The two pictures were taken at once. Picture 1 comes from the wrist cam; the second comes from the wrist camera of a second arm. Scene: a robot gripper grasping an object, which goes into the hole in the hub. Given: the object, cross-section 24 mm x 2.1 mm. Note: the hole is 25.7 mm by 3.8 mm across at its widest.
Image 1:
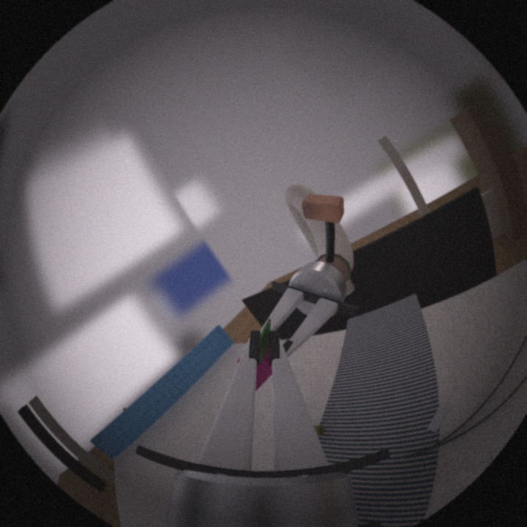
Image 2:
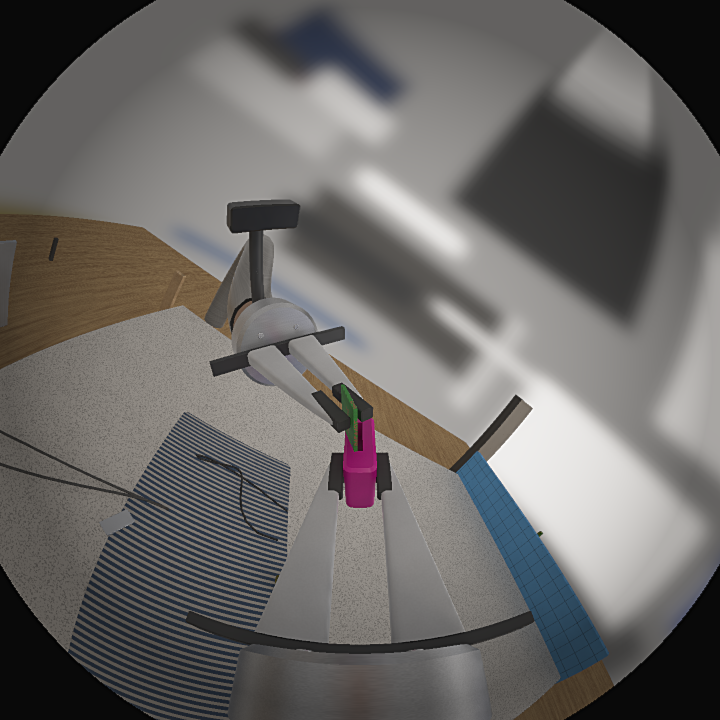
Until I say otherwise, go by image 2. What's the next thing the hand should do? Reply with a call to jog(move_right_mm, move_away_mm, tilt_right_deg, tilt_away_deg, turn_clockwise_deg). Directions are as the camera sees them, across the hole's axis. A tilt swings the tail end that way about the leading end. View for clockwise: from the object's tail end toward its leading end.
jog(5.7, 2.5, 0, 0, 19)
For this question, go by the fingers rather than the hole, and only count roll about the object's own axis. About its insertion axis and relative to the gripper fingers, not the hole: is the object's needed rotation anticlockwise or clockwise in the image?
anticlockwise
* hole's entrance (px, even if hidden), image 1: (258, 352)
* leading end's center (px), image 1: (265, 353)
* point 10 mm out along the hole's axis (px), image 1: (258, 344)
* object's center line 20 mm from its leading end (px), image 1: (265, 337)
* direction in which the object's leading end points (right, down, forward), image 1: [0.00, 0.93, 0.36]
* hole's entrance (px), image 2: (359, 435)
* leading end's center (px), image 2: (349, 438)
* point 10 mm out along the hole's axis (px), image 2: (359, 423)
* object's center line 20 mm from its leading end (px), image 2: (349, 413)
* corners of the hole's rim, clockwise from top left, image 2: (356, 421), (362, 421), (362, 450), (355, 450)
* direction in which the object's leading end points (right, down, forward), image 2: [0.00, 0.89, 0.46]
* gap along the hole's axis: 0.2 mm
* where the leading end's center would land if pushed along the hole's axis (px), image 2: (349, 438)
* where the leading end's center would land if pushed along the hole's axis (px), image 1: (265, 353)
